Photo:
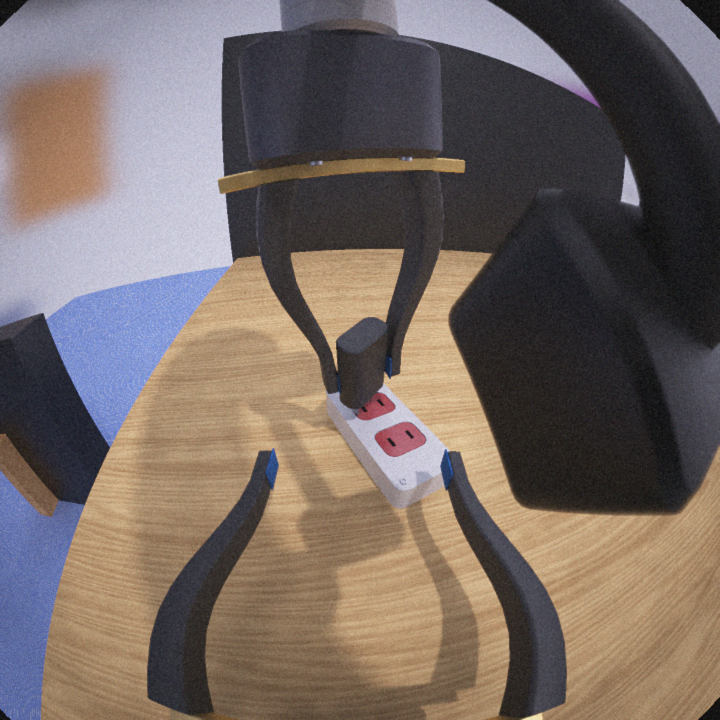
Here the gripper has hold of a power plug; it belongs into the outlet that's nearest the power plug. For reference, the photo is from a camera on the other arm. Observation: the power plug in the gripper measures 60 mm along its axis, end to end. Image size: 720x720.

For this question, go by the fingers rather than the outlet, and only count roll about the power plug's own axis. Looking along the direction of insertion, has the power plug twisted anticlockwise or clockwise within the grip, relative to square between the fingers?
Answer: anticlockwise
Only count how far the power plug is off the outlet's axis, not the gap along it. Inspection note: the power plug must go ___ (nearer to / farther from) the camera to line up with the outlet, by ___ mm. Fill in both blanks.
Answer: Farther from, 2.6 mm
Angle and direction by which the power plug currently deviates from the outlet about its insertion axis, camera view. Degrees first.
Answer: 22° counterclockwise
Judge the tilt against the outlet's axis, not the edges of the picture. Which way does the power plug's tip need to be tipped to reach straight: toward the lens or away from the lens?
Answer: Toward the lens, by 13°.
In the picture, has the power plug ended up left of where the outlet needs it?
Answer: Yes
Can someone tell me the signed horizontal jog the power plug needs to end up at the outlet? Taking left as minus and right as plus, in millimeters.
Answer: +6.6 mm
